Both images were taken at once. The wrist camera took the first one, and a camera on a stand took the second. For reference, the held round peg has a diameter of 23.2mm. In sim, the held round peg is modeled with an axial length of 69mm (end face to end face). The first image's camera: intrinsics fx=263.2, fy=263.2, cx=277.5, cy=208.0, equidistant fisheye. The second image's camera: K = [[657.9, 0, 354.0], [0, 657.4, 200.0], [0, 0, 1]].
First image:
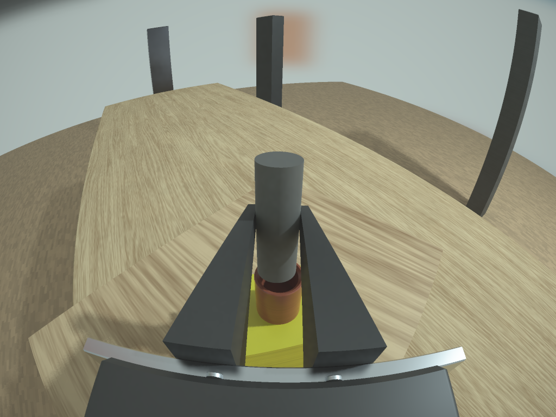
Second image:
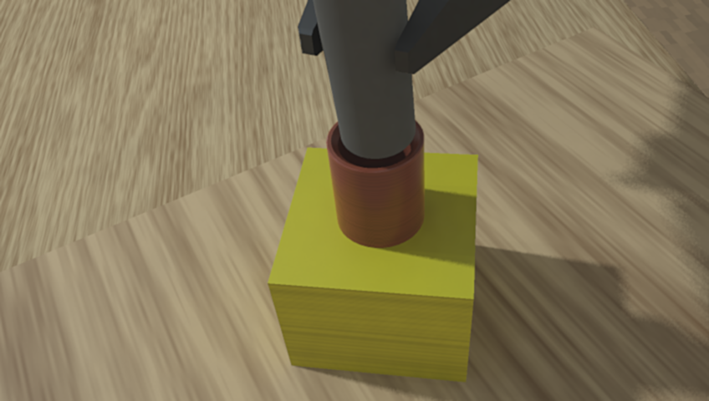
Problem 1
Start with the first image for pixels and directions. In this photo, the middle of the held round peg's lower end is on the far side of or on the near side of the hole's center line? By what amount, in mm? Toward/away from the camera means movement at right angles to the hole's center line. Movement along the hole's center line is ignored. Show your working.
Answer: The first image: bottom at (276, 269), hole at (279, 275)
The second image: bottom at (378, 130), hole at (375, 137)
Let g be the gap along the axis, d the offset away from the first image's camera, and s the offset to the right in the first image
s ≈ -1.7 mm
In the first image it looks 3.5 mm out along the axis: 0.63 g + 0.78 d + 0.01 s = 3.5
In the second image it looks 2.2 mm out along the axis: 0.76 g - 0.59 d + 0.28 s = 2.2
Solving: g = 4.3 mm, d = 1.0 mm
So: far side, 1.0 mm
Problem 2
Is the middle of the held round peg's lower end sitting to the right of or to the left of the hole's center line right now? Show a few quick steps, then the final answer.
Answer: Bottom at (276, 269), hole at (279, 275)
Gap along the axis ≈ 4.4 mm
Pushed straight in, it lands at (276, 273)
Its miss has a component of 2.7 px left
Scale that way ≈ 1.63 px/mm
Offset = 2.7 / 1.63 = 1.7 mm
So: left
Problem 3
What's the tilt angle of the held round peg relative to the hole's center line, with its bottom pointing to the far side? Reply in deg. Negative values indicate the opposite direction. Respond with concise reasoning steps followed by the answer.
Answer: If it were straight, the held round peg would be seen about 40° from end-on
It's seen about 47° from end-on
Its upper end leans 47 - 40 = 7° to the far side, so its bottom points to the near side
So: -7
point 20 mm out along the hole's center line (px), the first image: (280, 252)
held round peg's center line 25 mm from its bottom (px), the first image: (277, 235)
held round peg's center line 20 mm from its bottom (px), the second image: (371, 81)
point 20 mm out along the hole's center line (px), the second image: (371, 85)
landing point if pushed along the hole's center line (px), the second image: (378, 140)
